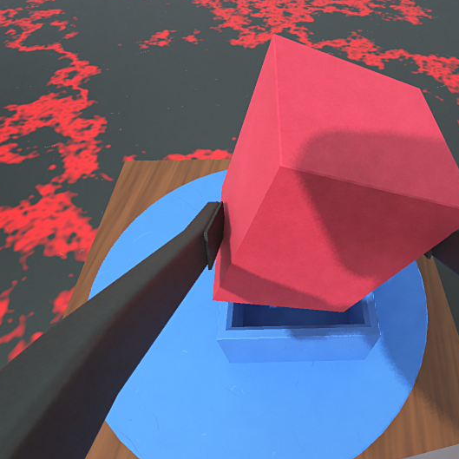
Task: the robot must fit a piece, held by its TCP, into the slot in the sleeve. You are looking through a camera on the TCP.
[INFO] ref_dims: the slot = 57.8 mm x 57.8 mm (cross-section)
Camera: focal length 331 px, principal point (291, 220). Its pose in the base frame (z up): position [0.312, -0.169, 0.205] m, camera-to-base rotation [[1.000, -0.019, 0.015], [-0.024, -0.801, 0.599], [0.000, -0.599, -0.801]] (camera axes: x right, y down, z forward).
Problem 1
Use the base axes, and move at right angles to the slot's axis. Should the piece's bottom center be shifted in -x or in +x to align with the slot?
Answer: +x
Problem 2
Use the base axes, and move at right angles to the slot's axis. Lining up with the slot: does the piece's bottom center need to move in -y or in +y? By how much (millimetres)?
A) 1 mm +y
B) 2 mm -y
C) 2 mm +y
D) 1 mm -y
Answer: B
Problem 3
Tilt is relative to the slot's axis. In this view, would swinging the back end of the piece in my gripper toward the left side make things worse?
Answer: No
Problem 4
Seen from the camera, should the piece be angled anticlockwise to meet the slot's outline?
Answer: No
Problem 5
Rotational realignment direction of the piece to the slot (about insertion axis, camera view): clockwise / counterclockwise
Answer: clockwise
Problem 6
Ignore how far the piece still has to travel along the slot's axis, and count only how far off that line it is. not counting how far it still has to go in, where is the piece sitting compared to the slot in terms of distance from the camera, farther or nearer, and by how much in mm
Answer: farther, 2 mm
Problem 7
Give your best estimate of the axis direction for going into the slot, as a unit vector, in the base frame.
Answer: [0.00, 0.00, -1.00]
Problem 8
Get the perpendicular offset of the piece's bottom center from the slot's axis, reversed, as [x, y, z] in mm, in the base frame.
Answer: [7.7, -2.4, 0.0]
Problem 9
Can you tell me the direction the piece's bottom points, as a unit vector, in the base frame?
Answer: [-0.37, 0.01, -0.93]
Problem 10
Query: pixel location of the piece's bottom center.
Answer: (279, 247)
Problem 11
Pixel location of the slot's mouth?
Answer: (296, 264)
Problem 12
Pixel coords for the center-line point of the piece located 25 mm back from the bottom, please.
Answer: (300, 216)
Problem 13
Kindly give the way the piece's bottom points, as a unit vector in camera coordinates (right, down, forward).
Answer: [-0.37, 0.56, 0.75]
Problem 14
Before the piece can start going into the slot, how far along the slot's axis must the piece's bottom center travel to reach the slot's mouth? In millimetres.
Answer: 12 mm
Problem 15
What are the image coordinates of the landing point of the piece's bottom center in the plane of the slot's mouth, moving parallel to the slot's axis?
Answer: (280, 260)
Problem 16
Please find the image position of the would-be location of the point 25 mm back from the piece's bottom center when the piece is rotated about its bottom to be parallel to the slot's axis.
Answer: (277, 213)
